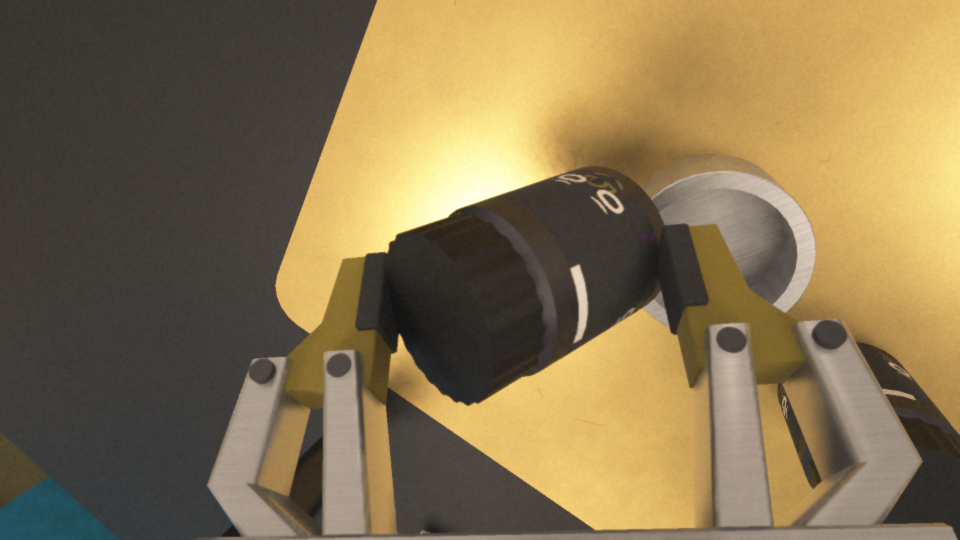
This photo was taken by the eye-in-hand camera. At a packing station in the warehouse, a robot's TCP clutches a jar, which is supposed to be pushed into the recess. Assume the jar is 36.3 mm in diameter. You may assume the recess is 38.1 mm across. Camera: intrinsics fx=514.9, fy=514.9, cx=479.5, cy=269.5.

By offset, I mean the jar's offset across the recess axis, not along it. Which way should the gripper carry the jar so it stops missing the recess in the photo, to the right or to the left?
It should carry it to the right.
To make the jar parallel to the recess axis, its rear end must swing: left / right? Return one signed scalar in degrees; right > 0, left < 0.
+33
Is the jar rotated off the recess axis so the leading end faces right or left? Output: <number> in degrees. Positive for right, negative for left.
+33
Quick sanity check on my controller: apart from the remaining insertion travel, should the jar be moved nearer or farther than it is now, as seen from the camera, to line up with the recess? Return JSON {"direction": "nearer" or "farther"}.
{"direction": "farther"}
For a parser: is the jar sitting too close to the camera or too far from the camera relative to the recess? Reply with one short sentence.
It is too close to the camera.
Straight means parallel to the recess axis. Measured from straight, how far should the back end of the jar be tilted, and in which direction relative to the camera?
2°, toward the camera
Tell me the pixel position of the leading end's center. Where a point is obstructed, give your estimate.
[606, 239]
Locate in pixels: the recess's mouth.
[714, 259]
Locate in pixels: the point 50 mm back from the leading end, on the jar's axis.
[437, 317]
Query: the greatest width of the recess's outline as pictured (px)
158 px
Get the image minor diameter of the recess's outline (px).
136 px
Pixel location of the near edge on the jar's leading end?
[601, 172]
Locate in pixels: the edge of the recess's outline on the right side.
[797, 258]
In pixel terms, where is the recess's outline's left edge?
[639, 261]
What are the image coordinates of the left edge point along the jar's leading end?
[556, 230]
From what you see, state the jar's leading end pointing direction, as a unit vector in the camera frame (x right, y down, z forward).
[0.77, -0.33, 0.55]
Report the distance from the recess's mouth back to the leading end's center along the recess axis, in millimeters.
19 mm
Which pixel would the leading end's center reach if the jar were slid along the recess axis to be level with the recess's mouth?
[612, 219]
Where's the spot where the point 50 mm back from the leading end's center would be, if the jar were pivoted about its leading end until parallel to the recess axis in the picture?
[576, 333]
